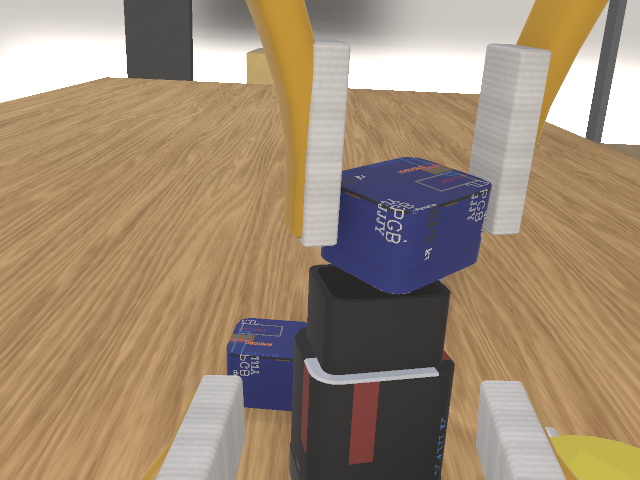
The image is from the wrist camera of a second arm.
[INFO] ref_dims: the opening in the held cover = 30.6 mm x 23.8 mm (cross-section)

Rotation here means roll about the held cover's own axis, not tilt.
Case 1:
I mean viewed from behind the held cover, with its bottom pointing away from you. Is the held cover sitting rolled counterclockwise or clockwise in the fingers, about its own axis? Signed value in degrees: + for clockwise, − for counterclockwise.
-26
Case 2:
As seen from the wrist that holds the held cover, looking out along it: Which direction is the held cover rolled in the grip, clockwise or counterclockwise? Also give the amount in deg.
26° counterclockwise
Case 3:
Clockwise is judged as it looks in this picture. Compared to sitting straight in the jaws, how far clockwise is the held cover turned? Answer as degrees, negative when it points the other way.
-26
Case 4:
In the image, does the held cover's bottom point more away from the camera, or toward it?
Away
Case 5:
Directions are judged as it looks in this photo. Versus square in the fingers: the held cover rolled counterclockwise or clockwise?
Counterclockwise
